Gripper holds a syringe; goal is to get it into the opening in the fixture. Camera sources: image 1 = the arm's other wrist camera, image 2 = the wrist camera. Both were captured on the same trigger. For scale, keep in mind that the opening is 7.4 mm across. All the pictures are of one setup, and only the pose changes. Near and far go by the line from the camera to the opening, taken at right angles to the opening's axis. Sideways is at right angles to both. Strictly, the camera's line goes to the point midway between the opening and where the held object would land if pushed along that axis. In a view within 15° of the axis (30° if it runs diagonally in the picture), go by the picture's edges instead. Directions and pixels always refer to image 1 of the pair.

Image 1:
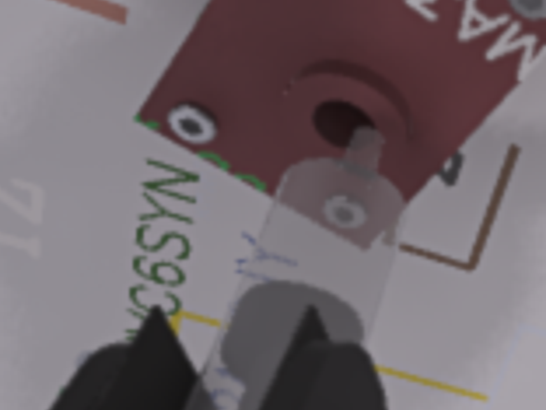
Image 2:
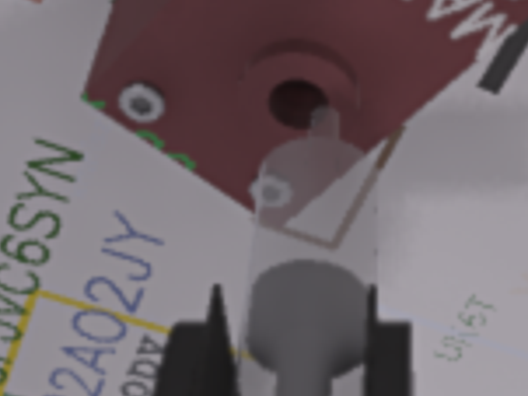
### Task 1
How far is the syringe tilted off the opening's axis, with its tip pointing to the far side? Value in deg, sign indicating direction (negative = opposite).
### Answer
-3

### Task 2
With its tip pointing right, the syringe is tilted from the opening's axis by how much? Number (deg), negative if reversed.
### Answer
-3
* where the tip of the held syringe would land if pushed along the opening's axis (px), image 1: [373, 128]

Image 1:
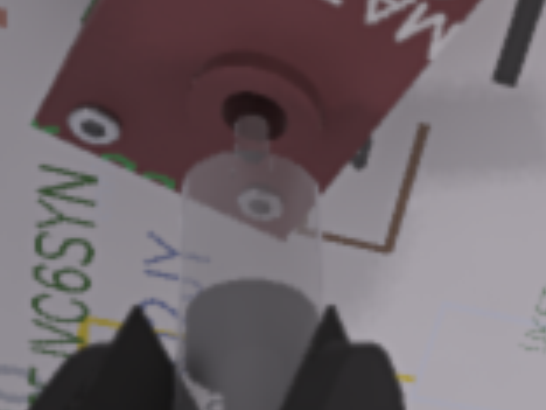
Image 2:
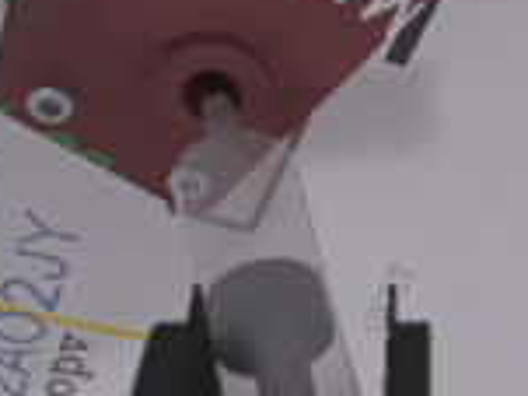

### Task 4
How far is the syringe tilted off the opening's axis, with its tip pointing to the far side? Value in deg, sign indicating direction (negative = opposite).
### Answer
0

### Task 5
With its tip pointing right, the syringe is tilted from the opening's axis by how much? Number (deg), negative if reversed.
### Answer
-11
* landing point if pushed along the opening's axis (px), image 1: [257, 107]
